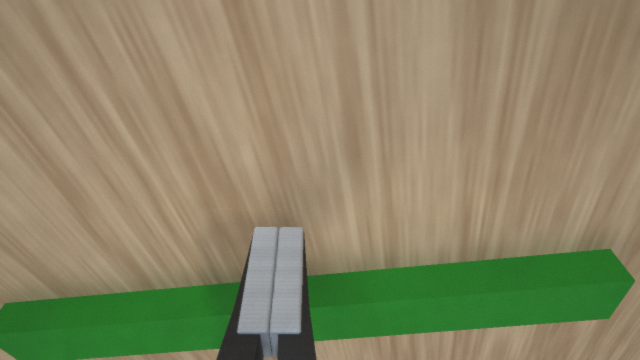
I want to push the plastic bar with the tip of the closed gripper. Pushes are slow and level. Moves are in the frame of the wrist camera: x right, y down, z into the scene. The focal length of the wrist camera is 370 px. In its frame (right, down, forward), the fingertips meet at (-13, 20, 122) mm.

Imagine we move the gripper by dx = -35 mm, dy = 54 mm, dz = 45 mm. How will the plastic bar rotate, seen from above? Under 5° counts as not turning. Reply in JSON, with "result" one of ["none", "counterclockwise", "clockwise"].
{"result": "counterclockwise"}

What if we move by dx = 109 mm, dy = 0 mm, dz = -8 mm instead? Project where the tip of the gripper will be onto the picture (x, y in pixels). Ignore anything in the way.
(631, 246)
